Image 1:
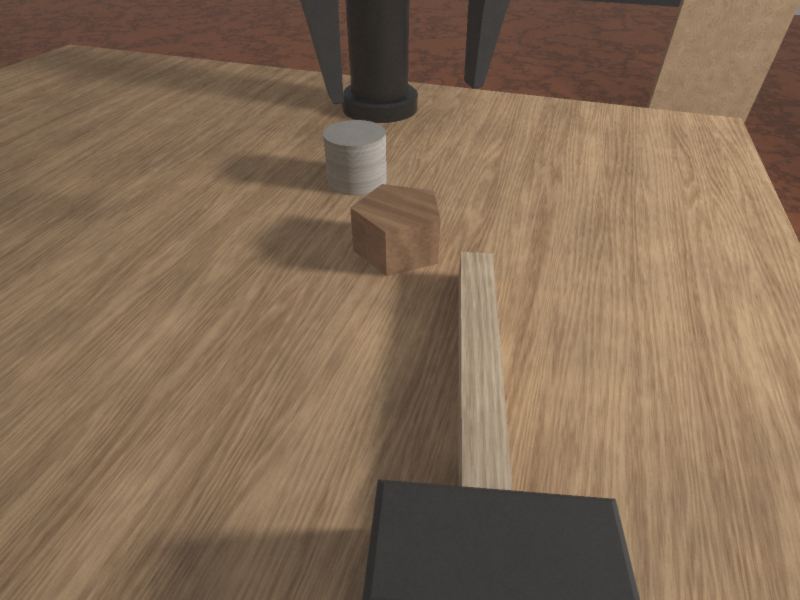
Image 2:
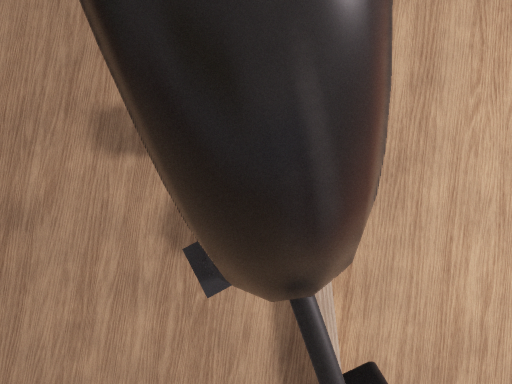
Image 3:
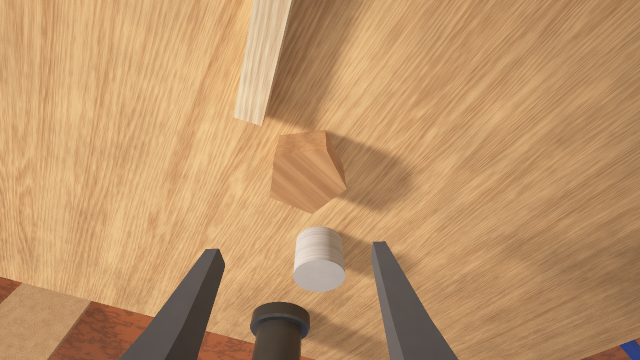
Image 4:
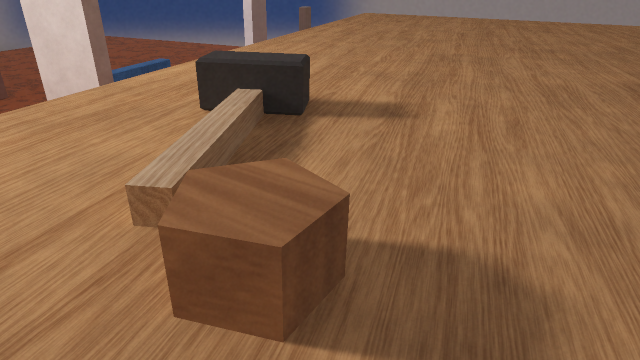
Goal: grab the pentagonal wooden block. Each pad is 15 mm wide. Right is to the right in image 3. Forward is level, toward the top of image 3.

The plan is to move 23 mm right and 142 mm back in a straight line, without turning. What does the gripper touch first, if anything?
Nothing
